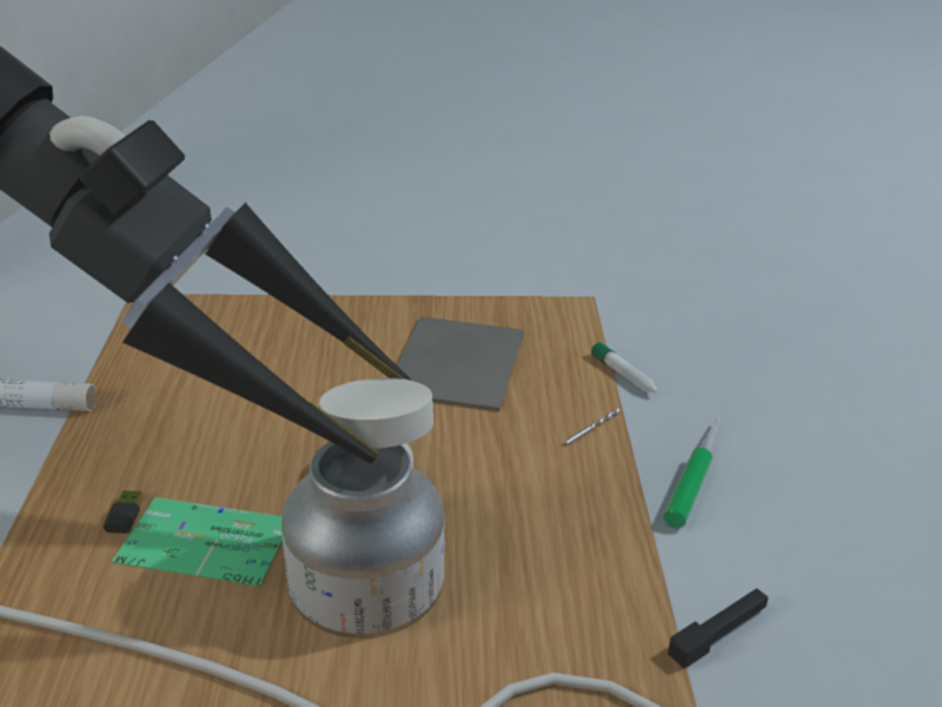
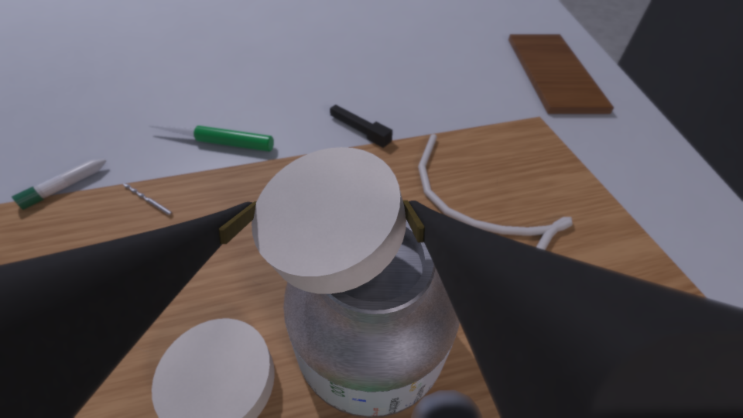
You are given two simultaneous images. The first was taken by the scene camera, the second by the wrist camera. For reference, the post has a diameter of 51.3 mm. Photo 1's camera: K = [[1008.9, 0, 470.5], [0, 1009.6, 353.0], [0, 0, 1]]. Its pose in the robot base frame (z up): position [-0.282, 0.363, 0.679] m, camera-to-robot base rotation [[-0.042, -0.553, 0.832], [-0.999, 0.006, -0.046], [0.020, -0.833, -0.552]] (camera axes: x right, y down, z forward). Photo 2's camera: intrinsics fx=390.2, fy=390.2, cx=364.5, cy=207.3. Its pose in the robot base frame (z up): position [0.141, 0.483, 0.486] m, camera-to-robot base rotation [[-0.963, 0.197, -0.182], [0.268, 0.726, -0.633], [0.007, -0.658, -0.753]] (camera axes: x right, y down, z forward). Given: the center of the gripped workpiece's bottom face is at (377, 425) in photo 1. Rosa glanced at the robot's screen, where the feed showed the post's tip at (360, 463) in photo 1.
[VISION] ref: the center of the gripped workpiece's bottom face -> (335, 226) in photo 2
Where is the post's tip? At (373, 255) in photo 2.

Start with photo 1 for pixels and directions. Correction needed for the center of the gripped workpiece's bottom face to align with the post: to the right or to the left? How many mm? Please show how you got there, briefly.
Bottom at (377, 425), post at (360, 463)
Gap along the axis ≈ 13.2 mm
Pushed straight on, it lands at (378, 446)
Its miss has a component of 18.9 px to the right
Scale that way ≈ 1.98 px/mm
Offset = 18.9 / 1.98 = 9.5 mm
Answer: 9.5 mm left
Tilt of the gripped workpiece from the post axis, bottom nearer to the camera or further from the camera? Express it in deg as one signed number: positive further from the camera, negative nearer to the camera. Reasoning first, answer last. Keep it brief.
If it were straight, the gripped workpiece would be seen about 52° from end-on
It's seen about 67° from end-on
Its tail end leans 67 - 52 = 15° further from the camera, so its bottom points nearer to the camera
Answer: -15
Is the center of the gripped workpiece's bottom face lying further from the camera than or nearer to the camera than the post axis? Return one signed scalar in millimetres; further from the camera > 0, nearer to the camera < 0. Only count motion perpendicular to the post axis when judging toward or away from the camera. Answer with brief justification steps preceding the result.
Photo 1: bottom at (377, 425), post at (360, 463)
Photo 2: bottom at (335, 226), post at (373, 255)
Let g be the gap along the axis, d the offset away from photo 1's camera, and s the offset to the right in photo 1
s ≈ 9.5 mm
In photo 1 it looks 18.4 mm out along the axis: 0.77 g + 0.64 d - 0.01 s = 18.4
In photo 2 it looks -15.6 mm across the axis (right is positive): -0.92 d - 0.38 s = -15.6
Solving: g = 13.2 mm, d = 13.0 mm
Answer: +13.0
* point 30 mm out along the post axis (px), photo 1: (358, 415)
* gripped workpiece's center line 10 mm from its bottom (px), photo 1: (376, 407)
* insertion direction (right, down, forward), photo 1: [-0.02, 0.83, 0.55]
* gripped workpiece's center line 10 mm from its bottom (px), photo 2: (328, 212)
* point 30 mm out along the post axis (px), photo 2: (376, 207)
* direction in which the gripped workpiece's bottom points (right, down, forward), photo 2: [0.22, 0.56, 0.80]
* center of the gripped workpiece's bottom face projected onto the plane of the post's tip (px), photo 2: (337, 246)
